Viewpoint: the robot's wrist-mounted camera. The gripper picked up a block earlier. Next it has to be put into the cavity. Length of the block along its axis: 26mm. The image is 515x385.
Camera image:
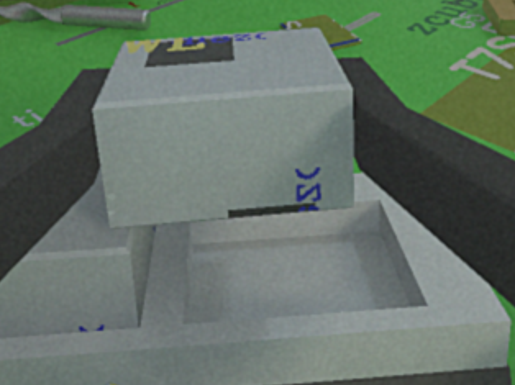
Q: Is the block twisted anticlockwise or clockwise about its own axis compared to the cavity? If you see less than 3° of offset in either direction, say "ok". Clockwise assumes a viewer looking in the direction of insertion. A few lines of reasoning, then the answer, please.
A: Across its leading end, its midline runs from (128, 180) to (332, 163)
Matched to the cavity, that would run from (128, 180) to (332, 163)
So it's rolled about 0°
So: ok

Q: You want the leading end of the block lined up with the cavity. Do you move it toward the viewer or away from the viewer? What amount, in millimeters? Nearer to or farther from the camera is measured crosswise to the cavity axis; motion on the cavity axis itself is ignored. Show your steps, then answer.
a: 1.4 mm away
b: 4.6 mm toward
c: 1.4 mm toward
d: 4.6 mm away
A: Leading end at (231, 172), cavity at (295, 253)
Gap along the axis ≈ 18.5 mm
Pushed straight in, it lands at (235, 243)
Its miss has a component of 12.4 px away from the viewer
Scale that way ≈ 2.71 px/mm
Offset = 12.4 / 2.71 = 4.6 mm
So: b

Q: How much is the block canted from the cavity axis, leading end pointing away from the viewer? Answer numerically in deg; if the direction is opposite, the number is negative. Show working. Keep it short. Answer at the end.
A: If it were straight, the block would be seen about 61° from end-on
It's seen about 61° from end-on
Its rear end leans 61 - 61 = 0°
So: 0

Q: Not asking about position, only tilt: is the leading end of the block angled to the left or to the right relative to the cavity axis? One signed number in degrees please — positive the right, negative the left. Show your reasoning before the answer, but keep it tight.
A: Leading end at (231, 172)
20 mm back along its center line: (224, 88)
If it were straight, that would be at (226, 88)
The difference has a component of 2.2 px to the left
At about 4.69 px/mm, that's 2.2 / 4.69 = 0.5 mm
Its rear end leans asin(0.5 / 20) = 1° that way, so its leading end points to the right
So: +1

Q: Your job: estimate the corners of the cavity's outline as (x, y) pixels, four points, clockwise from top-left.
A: (190, 212), (380, 199), (428, 306), (182, 324)

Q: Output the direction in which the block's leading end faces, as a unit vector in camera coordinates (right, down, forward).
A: [0.06, 0.95, 0.30]

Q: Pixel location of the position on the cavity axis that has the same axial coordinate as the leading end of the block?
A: (293, 180)

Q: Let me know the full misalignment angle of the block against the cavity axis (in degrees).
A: 1°
